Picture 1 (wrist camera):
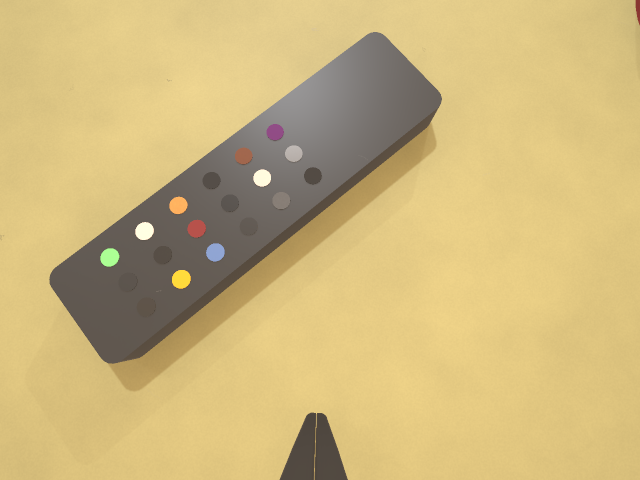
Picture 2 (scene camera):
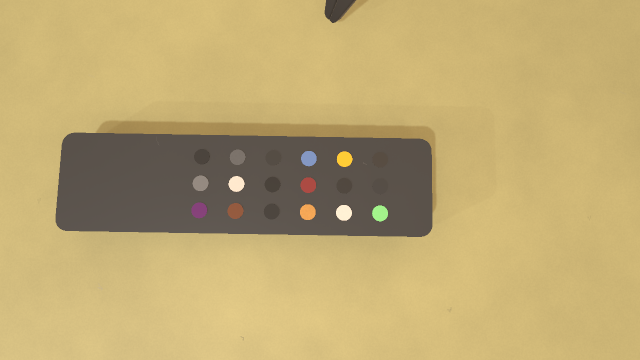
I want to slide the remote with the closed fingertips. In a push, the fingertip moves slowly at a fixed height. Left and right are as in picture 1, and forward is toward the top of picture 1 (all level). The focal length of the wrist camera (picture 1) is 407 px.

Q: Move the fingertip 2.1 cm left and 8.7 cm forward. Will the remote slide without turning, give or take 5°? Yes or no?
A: Yes

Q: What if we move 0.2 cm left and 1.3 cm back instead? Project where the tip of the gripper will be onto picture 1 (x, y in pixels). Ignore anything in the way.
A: (311, 454)

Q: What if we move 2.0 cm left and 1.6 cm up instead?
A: (255, 429)

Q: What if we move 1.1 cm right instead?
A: (346, 417)

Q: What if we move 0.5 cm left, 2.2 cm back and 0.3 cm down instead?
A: (302, 479)
